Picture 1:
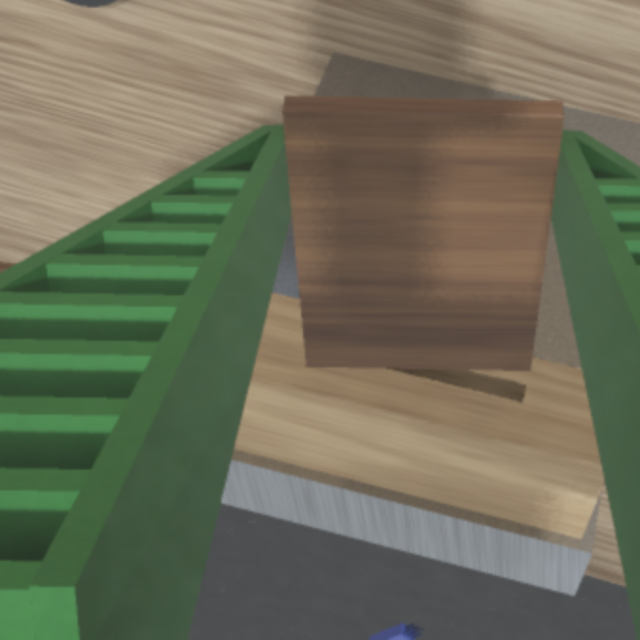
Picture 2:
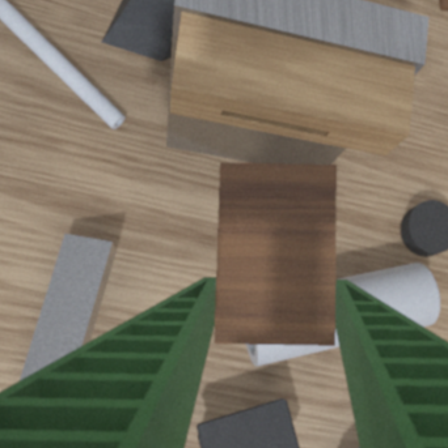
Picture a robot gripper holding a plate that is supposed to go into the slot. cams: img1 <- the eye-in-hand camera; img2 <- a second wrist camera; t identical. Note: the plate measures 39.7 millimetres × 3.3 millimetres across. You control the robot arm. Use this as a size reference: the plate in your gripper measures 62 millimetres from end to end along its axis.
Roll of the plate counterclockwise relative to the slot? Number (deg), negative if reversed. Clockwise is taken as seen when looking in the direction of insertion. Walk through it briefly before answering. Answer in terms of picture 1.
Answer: Across its tip, its midline runs from (306, 359) to (530, 364)
Matched to the slot, that would run from (311, 340) to (528, 383)
So it's rolled about 12° counterclockwise
=> 12
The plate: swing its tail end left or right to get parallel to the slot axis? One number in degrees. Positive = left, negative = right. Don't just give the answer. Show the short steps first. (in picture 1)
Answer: Tip at (418, 361)
50 mm back along its center line: (422, 163)
If it were straight, that would be at (452, 164)
The difference has a component of 29.7 px left
At about 6.73 px/mm, that's 29.7 / 6.73 = 4.4 mm
Its tail end leans asin(4.4 / 50) = 5° that way, so its tip points right
=> -5
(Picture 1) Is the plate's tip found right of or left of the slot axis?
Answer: Left
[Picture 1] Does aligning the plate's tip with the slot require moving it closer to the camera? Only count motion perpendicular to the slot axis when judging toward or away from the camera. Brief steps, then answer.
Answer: Picture 1: tip at (418, 361), slot at (424, 368)
Picture 2: tip at (278, 165), slot at (275, 123)
Let g be the gap along the axis, d the offset away from picture 1's camera, and s the offset to the right in picture 1
s ≈ -1.3 mm
In picture 1 it looks 0.9 mm out along the axis: 0.59 g + 0.81 d = 0.9
In picture 2 it looks 13.3 mm out along the axis: 0.91 g + 0.41 d - 0.03 s = 13.3
Solving: g = 20.9 mm, d = -14.1 mm
=> No
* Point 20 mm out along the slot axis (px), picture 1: (435, 305)
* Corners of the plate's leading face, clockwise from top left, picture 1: (307, 352), (529, 356), (530, 371), (306, 367)
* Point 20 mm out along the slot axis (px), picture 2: (269, 175)
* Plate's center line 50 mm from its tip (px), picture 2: (275, 309)
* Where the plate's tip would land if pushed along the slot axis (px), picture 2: (284, 107)
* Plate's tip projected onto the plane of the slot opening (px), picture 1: (407, 426)
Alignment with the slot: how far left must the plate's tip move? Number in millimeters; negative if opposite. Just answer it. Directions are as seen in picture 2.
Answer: 2.5
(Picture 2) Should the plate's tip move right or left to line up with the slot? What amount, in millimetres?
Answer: Left, 2.5 mm
